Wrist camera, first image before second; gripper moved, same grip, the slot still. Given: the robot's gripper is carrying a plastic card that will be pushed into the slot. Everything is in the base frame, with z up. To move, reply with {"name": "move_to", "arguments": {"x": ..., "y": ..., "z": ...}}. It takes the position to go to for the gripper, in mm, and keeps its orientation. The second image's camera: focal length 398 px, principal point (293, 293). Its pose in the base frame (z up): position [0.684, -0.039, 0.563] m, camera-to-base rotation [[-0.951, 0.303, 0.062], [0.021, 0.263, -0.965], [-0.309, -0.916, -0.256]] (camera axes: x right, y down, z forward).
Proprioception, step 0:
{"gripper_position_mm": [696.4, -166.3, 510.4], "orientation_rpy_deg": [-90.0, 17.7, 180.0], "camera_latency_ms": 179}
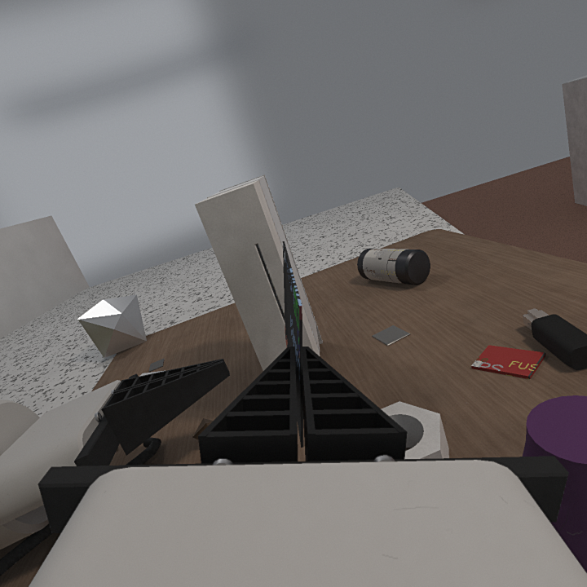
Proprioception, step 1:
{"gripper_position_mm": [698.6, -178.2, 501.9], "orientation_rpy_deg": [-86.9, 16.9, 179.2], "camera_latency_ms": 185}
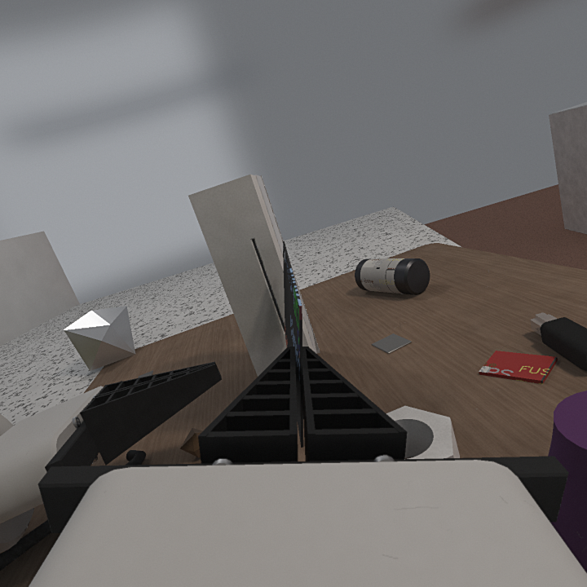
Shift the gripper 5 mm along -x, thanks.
{"name": "move_to", "arguments": {"x": 693.6, "y": -178.2, "z": 501.9}}
